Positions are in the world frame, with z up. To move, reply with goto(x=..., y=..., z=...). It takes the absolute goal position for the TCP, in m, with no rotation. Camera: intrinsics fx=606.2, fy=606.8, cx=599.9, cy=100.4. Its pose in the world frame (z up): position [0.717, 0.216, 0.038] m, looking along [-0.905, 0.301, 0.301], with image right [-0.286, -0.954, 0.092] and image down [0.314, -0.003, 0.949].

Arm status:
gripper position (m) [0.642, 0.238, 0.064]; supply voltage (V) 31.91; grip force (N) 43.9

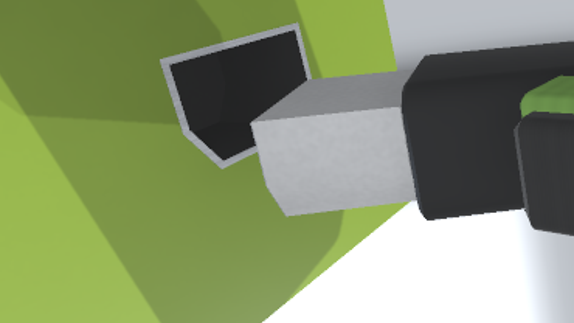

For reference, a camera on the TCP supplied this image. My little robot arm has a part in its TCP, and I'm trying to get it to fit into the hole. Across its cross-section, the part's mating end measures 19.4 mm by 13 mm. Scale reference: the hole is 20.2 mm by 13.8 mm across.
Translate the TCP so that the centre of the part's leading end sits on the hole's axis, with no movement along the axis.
goto(x=0.637, y=0.238, z=0.058)
